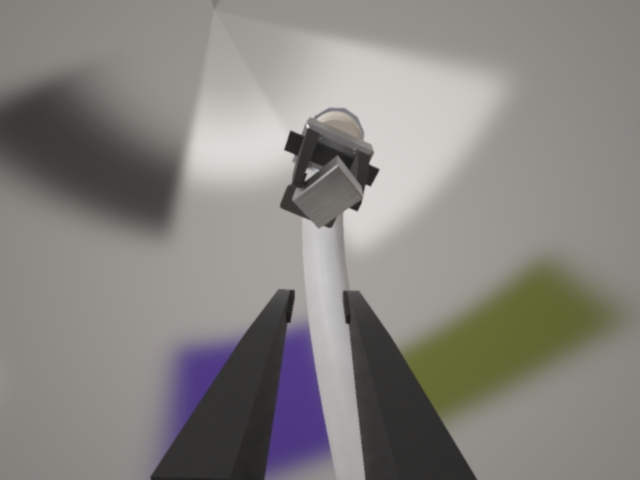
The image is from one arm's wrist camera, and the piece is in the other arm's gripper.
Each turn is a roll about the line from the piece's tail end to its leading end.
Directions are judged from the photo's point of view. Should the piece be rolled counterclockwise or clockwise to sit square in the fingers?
Counterclockwise
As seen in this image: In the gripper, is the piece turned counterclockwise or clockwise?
Clockwise
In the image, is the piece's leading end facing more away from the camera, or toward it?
Toward
